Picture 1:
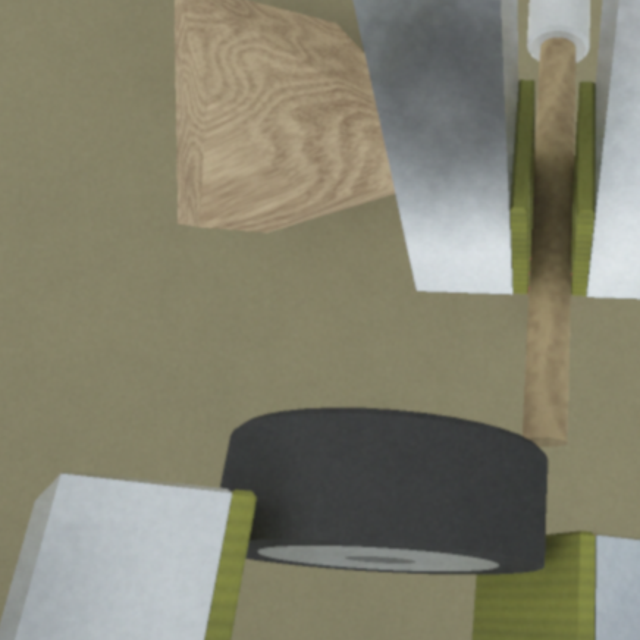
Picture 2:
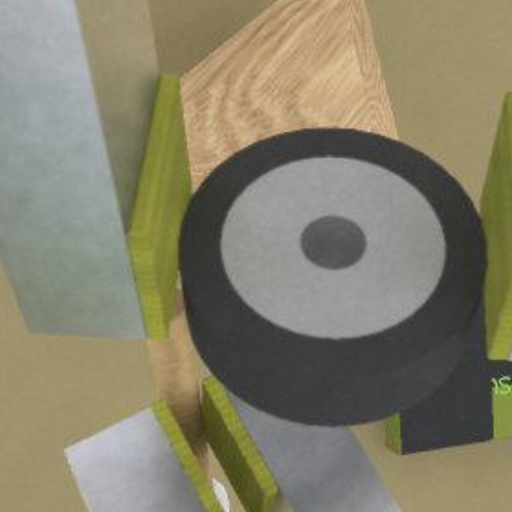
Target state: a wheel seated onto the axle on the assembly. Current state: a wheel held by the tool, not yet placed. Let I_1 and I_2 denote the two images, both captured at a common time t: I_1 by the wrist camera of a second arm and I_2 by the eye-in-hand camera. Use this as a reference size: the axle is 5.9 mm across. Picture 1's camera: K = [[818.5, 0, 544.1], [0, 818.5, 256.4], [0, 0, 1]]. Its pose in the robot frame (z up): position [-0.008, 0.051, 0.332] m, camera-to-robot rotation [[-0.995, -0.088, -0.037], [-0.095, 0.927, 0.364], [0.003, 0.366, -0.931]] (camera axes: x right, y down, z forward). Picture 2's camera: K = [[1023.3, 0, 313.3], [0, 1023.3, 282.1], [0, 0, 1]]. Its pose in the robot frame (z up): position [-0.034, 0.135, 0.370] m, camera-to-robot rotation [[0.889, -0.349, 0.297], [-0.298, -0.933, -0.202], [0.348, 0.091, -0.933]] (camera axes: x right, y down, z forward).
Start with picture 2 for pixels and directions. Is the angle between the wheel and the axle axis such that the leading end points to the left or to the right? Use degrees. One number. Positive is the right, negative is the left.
-1
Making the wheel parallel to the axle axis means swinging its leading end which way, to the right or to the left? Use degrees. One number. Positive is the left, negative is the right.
-1
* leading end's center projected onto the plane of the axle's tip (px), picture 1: (397, 414)
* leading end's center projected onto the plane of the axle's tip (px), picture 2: (328, 317)
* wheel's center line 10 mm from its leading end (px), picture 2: (332, 253)
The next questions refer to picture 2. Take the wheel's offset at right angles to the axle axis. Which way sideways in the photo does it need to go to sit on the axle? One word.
left
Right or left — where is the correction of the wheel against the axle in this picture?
Left
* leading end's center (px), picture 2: (328, 300)
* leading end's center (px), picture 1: (394, 446)
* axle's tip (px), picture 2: (162, 303)
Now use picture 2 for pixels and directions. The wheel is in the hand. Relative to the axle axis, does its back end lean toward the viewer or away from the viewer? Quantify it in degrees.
toward, 1°
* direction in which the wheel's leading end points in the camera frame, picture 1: [0.04, -0.90, 0.43]
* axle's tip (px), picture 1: (544, 442)
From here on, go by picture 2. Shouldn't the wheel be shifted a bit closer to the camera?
No
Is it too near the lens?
Yes
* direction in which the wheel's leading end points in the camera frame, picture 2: [-0.03, 0.56, 0.83]
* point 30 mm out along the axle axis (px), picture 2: (132, 141)
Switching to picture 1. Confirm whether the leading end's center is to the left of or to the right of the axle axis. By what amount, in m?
left, 0.0181 m
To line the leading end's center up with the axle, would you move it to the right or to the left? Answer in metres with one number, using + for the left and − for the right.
-0.0181
